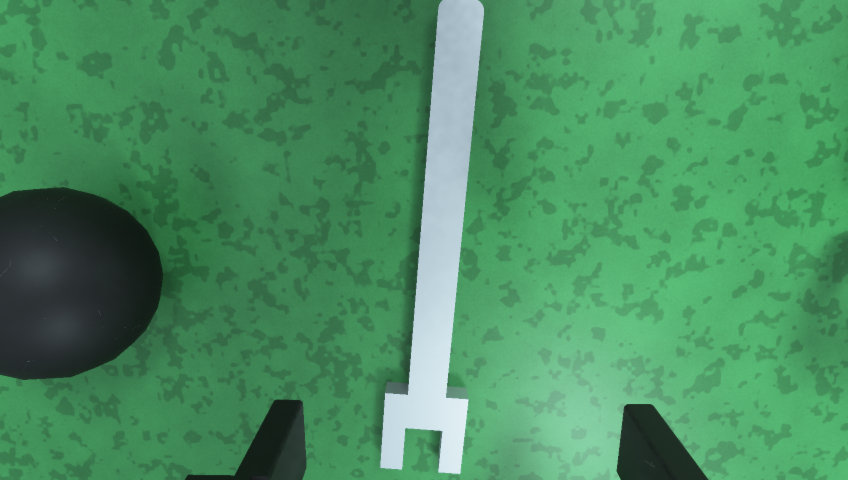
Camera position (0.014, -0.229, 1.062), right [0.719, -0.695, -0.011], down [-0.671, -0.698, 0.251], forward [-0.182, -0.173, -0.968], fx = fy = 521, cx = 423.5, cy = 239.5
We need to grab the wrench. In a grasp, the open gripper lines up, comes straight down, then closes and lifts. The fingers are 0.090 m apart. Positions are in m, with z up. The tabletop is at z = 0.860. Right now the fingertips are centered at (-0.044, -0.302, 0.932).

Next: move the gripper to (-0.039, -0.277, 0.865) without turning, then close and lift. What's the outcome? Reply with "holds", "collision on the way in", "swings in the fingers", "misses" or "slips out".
holds

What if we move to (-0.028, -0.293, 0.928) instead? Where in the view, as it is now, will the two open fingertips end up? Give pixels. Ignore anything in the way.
(322, 373) and (639, 377)

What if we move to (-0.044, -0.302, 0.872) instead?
(339, 343) and (566, 345)

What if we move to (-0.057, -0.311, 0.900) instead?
(318, 418) and (573, 421)
